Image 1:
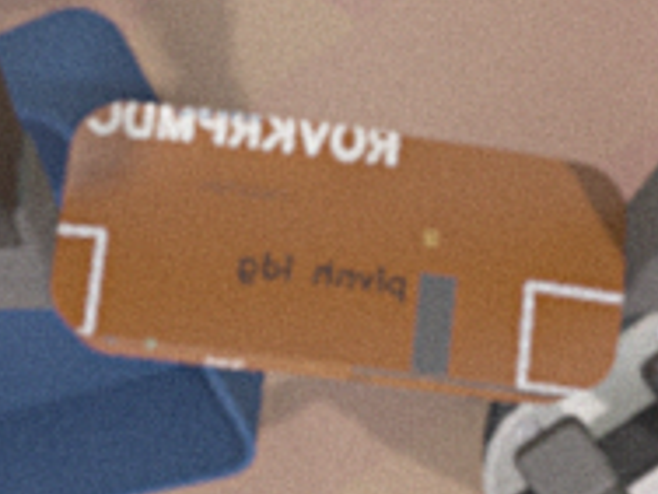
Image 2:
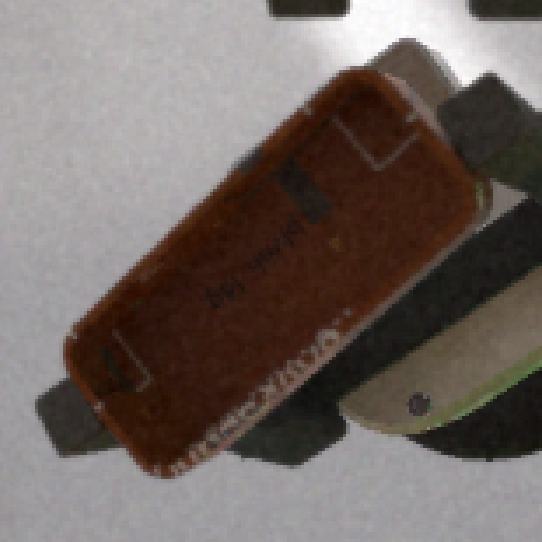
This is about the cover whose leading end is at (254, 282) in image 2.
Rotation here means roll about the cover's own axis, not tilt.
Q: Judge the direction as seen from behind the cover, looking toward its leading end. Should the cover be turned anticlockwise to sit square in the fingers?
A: Yes
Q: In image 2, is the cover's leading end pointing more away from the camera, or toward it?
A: Toward
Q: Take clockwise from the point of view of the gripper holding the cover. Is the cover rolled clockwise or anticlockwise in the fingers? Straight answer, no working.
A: Clockwise
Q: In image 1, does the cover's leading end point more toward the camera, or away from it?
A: Away
